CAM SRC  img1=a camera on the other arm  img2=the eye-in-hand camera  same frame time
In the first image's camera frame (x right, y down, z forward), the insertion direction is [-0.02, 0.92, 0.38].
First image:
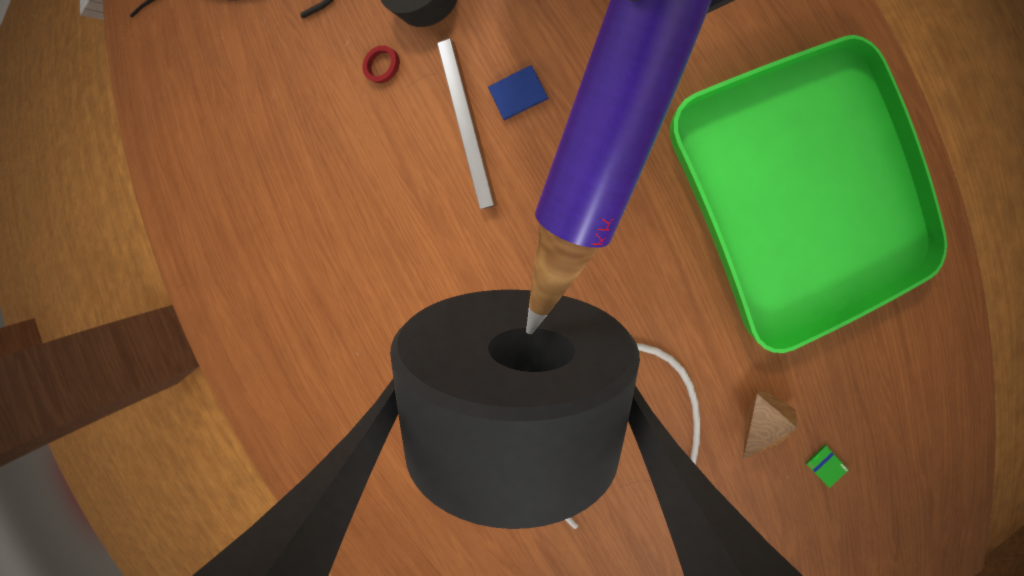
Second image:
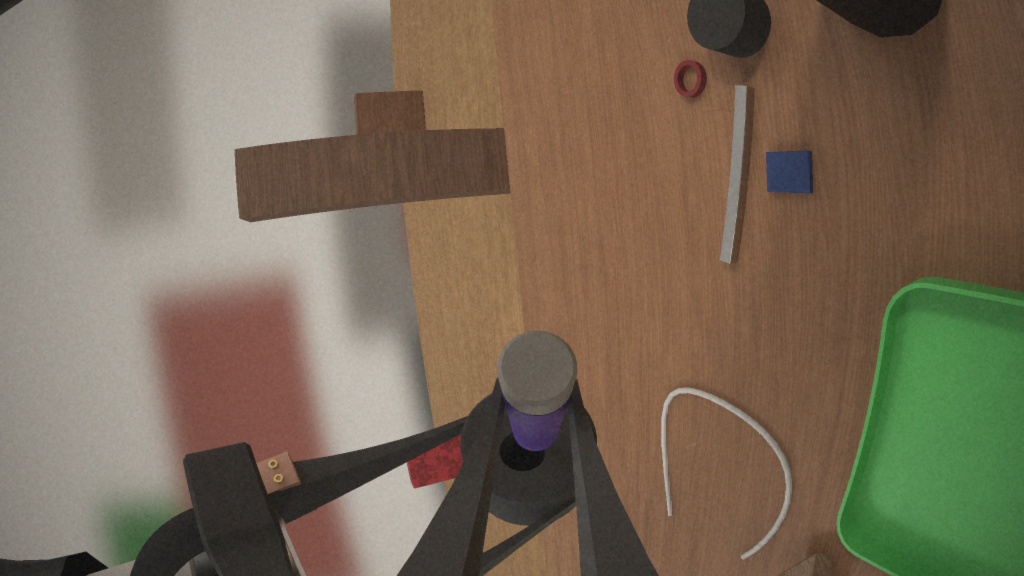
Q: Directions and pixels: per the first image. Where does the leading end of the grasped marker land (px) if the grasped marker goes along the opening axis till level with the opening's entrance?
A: (529, 333)
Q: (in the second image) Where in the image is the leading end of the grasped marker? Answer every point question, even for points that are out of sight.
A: (535, 440)
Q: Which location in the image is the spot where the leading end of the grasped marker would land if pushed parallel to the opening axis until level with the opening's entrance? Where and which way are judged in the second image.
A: (535, 440)
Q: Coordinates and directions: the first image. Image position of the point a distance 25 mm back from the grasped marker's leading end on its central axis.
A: (564, 247)
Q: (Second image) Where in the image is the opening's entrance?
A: (522, 450)
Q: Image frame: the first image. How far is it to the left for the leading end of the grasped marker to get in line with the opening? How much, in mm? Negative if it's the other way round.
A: -0.7
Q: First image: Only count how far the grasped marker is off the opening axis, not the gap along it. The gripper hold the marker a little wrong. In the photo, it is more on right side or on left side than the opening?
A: Left side
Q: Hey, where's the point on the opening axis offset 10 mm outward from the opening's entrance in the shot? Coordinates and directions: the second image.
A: (522, 439)
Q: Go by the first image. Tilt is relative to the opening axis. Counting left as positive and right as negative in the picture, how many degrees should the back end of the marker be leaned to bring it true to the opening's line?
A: 16°
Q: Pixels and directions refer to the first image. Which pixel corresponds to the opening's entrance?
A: (531, 348)
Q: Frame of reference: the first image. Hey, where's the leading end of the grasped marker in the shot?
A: (529, 331)
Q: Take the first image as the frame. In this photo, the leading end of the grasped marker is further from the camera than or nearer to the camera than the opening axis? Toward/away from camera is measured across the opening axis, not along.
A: further
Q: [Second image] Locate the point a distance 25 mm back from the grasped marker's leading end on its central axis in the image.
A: (535, 431)
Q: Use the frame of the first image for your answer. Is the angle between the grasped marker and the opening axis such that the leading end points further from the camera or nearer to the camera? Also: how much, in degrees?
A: 12 degrees further
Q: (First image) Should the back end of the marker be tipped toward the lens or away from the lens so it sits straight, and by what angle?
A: Away from the lens, 12°
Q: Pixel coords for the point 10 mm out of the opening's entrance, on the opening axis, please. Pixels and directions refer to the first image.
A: (533, 309)
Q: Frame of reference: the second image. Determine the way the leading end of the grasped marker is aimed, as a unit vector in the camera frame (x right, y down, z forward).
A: [0.04, 0.46, 0.88]
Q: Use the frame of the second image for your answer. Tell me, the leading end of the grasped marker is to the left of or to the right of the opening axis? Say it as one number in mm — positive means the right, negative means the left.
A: +5.6
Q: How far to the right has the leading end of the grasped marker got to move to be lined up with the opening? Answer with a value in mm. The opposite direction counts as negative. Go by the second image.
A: -5.6
